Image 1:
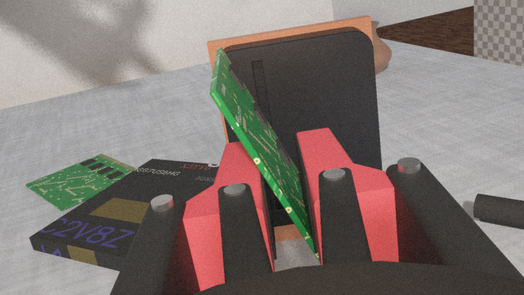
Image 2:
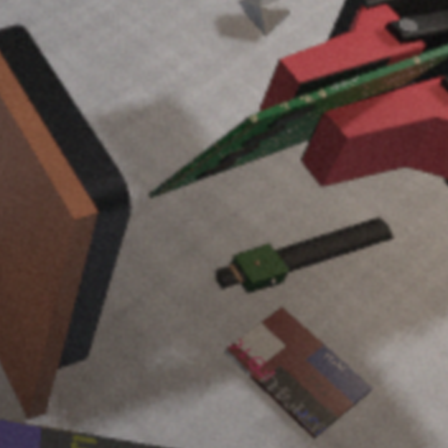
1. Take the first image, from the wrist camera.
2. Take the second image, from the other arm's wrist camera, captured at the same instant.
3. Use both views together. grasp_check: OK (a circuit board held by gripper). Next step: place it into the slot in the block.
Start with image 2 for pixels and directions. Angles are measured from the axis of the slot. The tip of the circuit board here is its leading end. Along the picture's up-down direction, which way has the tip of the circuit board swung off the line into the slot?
Downward
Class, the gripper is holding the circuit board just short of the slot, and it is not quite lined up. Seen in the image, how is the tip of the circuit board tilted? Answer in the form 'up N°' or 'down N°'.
down 2°
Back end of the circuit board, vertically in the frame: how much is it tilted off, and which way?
2°, up
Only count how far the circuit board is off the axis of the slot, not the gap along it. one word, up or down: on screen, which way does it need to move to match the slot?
down
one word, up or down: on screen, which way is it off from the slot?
up
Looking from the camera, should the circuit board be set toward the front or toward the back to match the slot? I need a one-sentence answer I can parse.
It should be set toward the back.
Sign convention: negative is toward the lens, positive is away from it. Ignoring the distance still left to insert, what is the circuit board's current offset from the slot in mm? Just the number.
-13.1
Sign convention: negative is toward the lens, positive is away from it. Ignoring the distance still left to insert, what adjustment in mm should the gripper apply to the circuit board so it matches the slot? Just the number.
13.1
